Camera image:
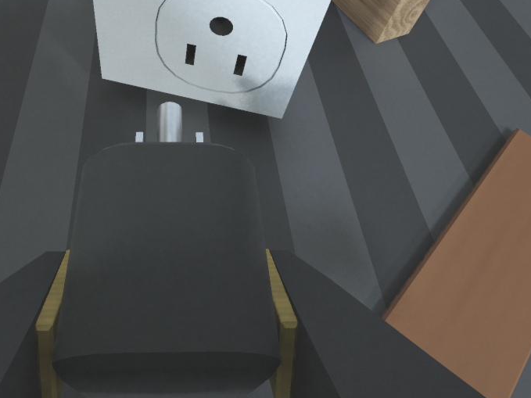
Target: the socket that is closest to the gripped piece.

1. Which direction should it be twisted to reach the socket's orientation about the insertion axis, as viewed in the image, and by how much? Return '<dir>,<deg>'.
clockwise,2
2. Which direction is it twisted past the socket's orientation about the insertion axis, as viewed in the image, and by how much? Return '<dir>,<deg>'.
counterclockwise,2
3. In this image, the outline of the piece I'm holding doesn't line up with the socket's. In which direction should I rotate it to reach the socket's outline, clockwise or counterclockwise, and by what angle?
Clockwise, 2°.
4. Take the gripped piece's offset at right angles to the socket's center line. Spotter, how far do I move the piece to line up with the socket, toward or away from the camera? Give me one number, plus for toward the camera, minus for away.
+2.8 mm
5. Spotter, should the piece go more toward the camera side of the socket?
Yes
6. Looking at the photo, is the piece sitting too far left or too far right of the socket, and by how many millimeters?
Too far left, 5.4 mm
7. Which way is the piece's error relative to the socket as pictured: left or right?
Left
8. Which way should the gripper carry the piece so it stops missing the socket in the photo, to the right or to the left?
It should carry it to the right.
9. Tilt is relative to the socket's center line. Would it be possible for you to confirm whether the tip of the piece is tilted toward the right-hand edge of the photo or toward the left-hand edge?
It is tilted toward the left-hand edge.
